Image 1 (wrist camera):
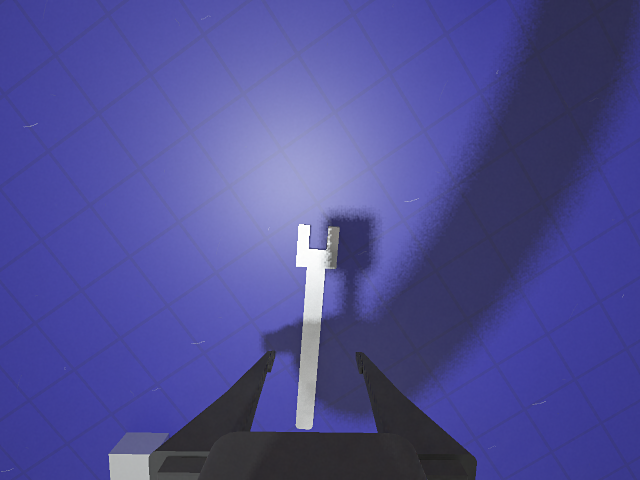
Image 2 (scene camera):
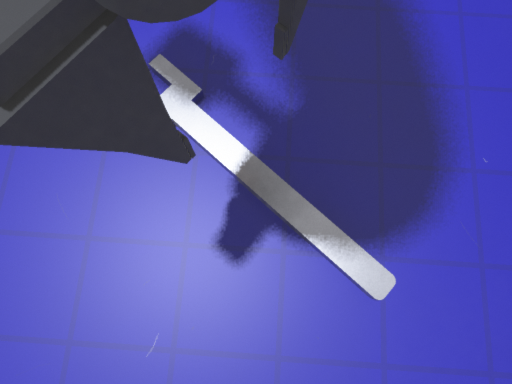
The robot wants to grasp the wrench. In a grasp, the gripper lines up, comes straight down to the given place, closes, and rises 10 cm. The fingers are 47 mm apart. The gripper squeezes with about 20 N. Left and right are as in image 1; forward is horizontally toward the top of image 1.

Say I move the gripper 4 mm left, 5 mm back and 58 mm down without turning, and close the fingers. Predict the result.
It's held firmly, and lifts cleanly.

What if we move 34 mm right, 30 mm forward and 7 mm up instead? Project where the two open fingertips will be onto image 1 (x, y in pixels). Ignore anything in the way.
[334, 309] and [419, 310]

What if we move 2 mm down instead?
[276, 351] and [354, 352]
